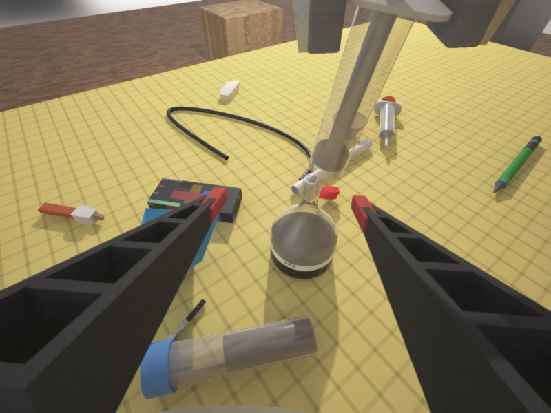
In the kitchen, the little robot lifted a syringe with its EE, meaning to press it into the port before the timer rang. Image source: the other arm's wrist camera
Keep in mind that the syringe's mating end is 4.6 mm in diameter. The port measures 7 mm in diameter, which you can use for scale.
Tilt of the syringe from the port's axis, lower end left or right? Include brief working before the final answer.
Lower end at (314, 195)
50 mm back along its center line: (346, 113)
If it were straight, that would be at (330, 106)
The difference has a component of 16.9 px right
At about 2.62 px/mm, that's 16.9 / 2.62 = 6.5 mm
Its top leans asin(6.5 / 50) = 7° that way, so its lower end points left
Answer: Left

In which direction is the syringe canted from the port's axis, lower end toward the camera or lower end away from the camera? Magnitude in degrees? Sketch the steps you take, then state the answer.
If it were straight, the syringe would be seen about 45° from end-on
It's seen about 42° from end-on
Its top leans 45 - 42 = 3° toward the camera, so its lower end points away from the camera
Answer: 3° away

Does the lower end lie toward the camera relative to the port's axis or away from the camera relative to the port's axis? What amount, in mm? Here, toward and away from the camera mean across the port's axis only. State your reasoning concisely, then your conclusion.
Lower end at (314, 195), port at (312, 178)
Gap along the axis ≈ 1.1 mm
Pushed straight in, it lands at (314, 197)
Its miss has a component of 18.0 px toward the camera
Scale that way ≈ 1.24 px/mm
Offset = 18.0 / 1.24 = 14.5 mm
Answer: 14.5 mm toward

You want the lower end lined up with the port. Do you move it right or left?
Left

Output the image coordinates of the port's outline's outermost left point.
(306, 177)

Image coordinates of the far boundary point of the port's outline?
(313, 174)

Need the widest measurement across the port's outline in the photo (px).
12

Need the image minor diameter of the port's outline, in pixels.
8

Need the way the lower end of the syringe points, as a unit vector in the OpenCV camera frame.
[-0.12, 0.60, 0.79]

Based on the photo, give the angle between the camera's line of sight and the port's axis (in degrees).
49
